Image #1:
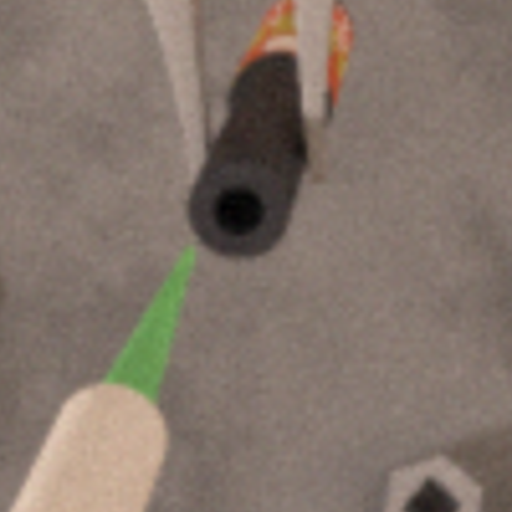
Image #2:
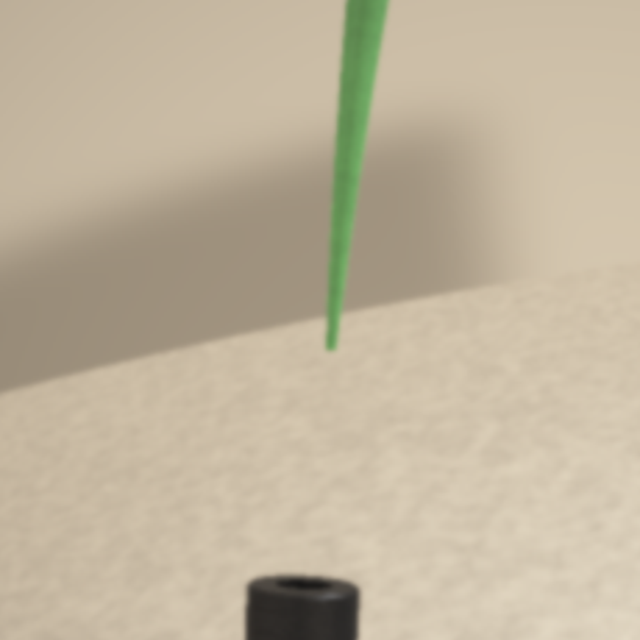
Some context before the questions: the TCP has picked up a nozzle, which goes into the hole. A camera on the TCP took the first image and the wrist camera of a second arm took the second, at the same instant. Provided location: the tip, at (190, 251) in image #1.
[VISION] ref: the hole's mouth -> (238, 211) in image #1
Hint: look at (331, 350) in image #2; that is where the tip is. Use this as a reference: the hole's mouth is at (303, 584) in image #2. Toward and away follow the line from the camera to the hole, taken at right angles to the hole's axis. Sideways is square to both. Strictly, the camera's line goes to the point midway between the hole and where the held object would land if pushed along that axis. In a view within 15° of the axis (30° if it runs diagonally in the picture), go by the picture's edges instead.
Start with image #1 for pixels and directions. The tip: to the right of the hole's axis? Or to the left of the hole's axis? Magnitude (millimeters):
left, 4 mm
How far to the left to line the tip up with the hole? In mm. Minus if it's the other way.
-4
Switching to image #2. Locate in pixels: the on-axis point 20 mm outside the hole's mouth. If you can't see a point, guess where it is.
(313, 415)
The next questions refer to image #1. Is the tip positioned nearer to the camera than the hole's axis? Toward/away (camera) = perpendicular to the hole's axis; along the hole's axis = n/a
yes
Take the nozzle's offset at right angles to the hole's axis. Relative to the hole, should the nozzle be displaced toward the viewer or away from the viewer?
Away from the viewer
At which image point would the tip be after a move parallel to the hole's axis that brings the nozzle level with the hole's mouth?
(218, 188)
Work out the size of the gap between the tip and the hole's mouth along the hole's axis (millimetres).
27 mm
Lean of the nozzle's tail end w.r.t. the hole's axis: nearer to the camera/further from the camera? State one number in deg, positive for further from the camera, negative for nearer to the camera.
0
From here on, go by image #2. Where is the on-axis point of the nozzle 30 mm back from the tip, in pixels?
(355, 95)
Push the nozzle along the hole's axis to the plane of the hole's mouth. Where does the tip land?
(316, 590)
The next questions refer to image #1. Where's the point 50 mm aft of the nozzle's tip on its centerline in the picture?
(120, 413)
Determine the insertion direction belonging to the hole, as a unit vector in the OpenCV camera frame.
[0.04, -0.31, 0.95]
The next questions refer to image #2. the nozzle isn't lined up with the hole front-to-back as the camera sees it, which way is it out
forward, toward the camera
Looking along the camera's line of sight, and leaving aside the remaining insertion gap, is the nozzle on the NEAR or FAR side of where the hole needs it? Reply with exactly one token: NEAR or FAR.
NEAR
